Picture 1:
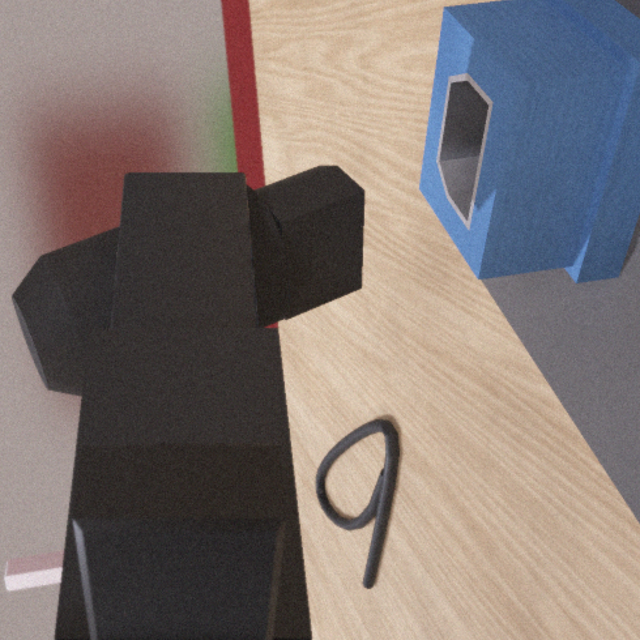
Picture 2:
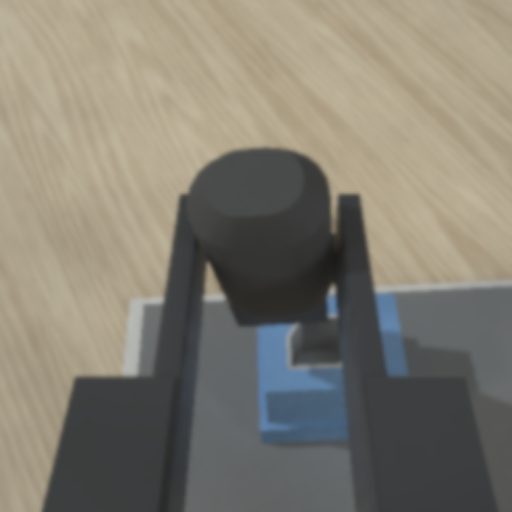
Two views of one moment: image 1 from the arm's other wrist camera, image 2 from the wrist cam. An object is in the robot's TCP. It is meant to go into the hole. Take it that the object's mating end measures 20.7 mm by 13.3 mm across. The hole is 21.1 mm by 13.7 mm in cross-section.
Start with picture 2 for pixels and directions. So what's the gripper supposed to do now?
Tilt the object's tail end 3.1° to the right and 16.0° away from the viewer, pivoting on its leading end. Move the object 12.0 mm to the right and 0.6 mm away from the viewer. Then slide it straight in.
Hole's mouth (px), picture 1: [460, 144]
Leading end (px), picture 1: [342, 219]
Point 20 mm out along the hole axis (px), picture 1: [339, 159]
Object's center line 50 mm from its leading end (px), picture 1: [62, 330]
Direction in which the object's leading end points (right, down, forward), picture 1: [0.90, -0.36, 0.24]
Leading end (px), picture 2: [282, 297]
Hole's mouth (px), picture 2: [332, 340]
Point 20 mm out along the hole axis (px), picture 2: [334, 292]
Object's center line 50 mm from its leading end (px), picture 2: [257, 196]
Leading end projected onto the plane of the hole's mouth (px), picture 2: [284, 341]
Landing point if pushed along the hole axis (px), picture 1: [450, 205]

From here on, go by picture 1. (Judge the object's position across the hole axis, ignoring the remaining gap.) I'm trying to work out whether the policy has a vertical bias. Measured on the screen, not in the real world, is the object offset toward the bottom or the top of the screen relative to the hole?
Bottom

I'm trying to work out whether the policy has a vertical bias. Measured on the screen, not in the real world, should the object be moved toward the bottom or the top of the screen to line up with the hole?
Top
